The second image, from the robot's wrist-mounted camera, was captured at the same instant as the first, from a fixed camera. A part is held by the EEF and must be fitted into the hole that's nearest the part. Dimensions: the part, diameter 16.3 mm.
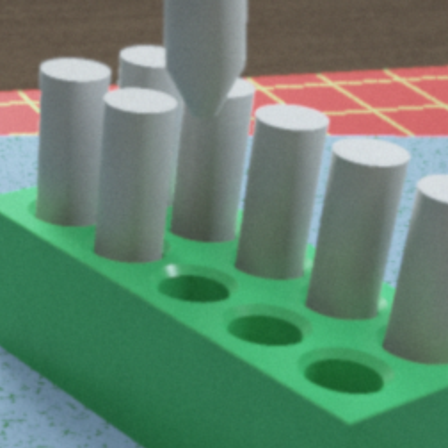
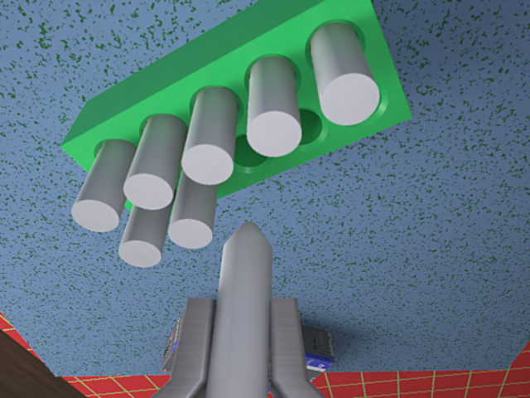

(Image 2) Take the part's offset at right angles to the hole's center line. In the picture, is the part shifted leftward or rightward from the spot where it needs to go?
It's shifted rightward.
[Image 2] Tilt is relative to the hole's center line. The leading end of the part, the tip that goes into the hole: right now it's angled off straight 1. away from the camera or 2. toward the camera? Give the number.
2
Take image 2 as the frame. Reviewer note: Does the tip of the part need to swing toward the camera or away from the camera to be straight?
The tip needs to swing 6° away from the camera.
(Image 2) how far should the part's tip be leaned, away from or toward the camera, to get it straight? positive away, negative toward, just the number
+6°
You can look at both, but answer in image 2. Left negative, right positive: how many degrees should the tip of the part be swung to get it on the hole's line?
-2°
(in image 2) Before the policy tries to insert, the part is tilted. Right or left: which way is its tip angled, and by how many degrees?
Right, 2 degrees
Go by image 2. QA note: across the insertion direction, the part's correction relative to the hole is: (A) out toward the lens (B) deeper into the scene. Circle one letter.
A
